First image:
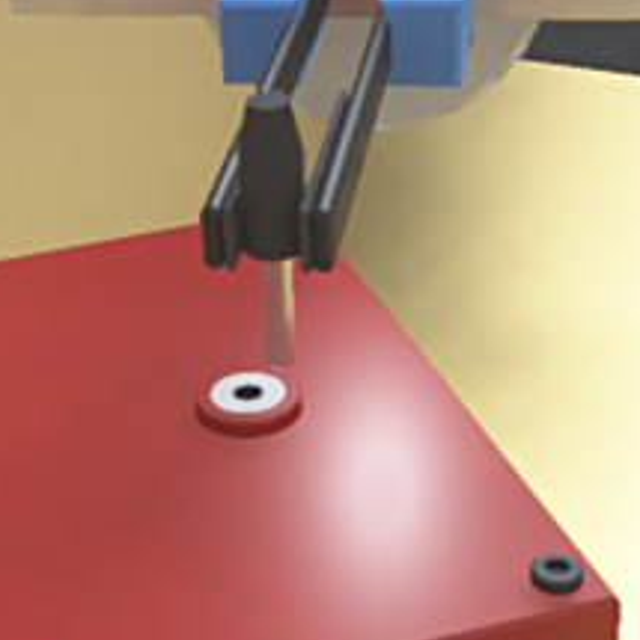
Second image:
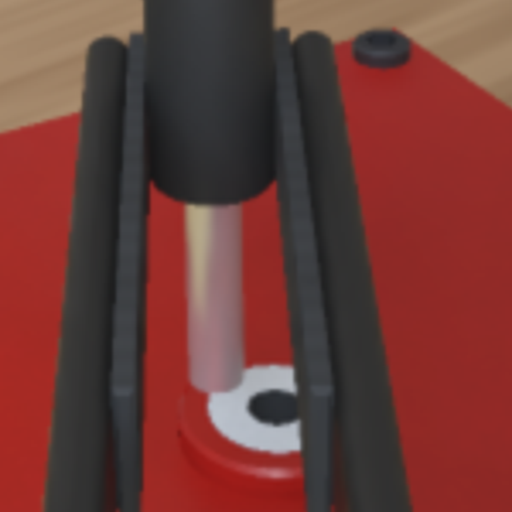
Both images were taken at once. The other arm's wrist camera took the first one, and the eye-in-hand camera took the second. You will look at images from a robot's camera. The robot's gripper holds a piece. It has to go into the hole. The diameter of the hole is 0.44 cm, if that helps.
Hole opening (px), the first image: (248, 392)
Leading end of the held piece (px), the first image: (280, 364)
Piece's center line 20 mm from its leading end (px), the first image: (274, 233)
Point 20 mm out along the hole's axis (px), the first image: (239, 263)
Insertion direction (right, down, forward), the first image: [0.07, 0.87, 0.49]
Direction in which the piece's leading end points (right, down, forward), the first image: [0.07, 0.87, 0.49]
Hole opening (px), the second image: (275, 407)
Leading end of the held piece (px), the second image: (216, 382)
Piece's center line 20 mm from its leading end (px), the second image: (211, 148)
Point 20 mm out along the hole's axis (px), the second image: (276, 180)
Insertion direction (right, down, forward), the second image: [0.07, 0.88, 0.46]
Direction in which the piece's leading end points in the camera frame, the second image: [0.07, 0.88, 0.46]
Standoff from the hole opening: 3.8 mm
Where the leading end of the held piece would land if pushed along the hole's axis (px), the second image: (217, 423)
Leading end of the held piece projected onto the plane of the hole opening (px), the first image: (282, 387)

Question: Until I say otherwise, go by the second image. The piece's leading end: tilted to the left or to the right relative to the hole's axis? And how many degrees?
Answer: 0°

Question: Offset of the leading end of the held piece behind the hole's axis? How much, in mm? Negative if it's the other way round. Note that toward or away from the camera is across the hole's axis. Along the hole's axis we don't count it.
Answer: -1.9

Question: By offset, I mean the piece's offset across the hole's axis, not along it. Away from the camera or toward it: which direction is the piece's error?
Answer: Toward the camera.

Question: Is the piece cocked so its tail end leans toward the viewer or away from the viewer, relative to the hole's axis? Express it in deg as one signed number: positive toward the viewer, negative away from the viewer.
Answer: 0
